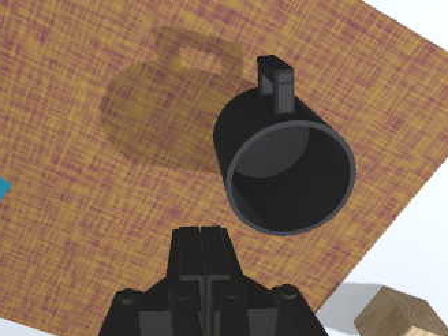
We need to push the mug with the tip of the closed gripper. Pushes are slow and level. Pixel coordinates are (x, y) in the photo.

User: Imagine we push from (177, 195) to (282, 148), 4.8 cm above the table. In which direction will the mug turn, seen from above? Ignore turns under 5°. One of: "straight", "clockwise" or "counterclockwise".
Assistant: straight
